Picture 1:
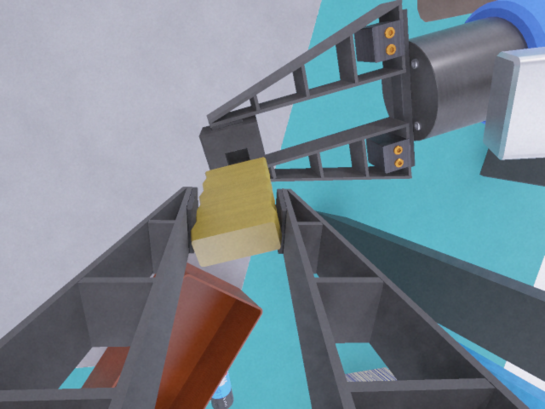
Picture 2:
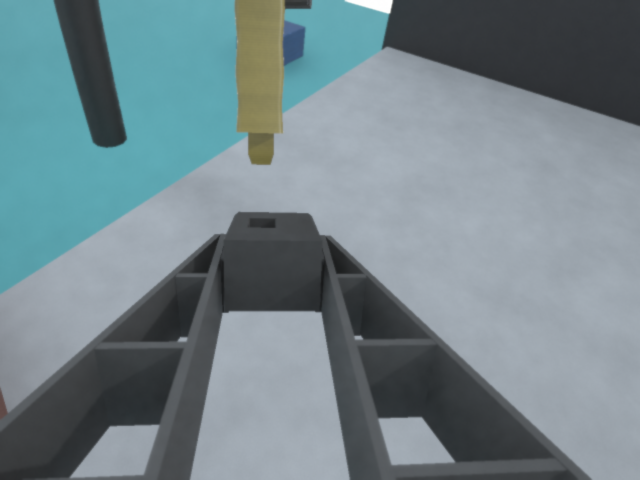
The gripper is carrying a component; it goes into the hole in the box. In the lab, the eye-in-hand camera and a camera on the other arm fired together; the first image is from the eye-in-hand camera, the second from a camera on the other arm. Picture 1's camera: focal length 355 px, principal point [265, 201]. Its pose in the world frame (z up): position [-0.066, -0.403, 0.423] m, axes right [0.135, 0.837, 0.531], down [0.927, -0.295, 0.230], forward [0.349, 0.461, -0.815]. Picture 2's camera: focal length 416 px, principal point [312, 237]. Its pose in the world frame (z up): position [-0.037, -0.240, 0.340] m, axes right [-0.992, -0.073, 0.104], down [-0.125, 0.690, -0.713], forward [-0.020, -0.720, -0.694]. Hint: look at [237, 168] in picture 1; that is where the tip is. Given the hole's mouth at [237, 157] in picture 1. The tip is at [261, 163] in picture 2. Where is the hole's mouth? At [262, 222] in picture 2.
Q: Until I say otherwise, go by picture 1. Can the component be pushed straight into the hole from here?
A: Yes. It's lined up and straight, so guide it straight in.
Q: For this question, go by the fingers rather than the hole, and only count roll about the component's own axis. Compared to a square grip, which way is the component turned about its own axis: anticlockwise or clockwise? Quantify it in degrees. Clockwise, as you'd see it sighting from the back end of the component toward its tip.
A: anticlockwise, 16°
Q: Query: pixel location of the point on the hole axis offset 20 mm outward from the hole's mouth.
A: [237, 171]
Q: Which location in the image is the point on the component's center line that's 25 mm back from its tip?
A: [237, 190]
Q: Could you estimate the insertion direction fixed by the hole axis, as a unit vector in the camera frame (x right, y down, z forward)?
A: [-0.06, -0.43, 0.90]
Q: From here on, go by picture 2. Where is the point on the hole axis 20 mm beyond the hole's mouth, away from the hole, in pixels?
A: [262, 148]
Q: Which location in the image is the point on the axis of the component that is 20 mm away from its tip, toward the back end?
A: [261, 83]
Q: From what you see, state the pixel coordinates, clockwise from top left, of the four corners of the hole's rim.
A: [250, 217], [275, 218], [275, 227], [247, 227]
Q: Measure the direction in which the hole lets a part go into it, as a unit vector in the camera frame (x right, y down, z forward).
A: [-0.04, 0.97, 0.25]
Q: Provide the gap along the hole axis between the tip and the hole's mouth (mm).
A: 16.1 mm
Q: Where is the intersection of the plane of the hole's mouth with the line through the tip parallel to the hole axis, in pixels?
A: [261, 222]
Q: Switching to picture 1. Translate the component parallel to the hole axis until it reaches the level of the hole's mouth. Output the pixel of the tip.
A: [238, 158]
